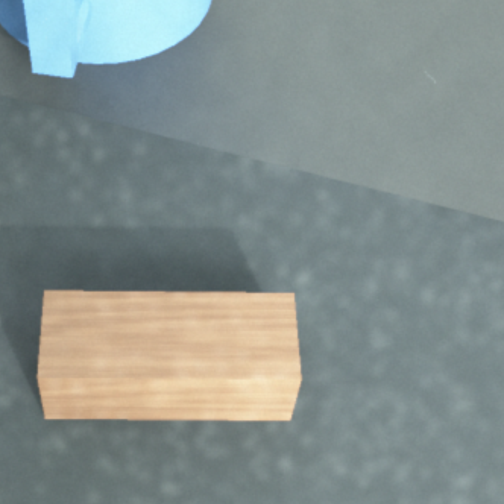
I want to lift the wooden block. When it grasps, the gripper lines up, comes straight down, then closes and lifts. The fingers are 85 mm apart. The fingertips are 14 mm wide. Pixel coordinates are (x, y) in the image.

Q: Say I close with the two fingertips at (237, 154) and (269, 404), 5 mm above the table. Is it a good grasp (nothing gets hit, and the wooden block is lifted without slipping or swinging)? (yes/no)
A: no
